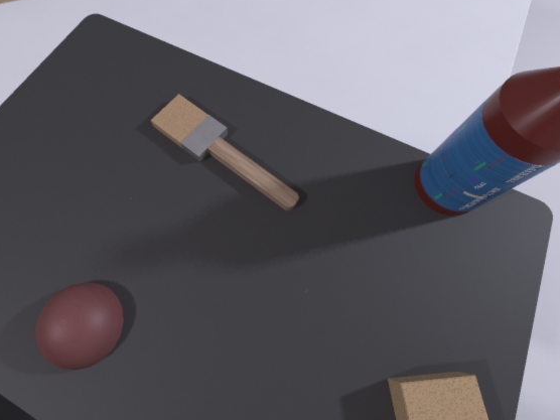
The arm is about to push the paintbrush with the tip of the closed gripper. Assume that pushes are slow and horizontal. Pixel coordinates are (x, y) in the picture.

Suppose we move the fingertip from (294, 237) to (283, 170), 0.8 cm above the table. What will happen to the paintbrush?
It slides, and turns counterclockwise by about 20° (seen from above).
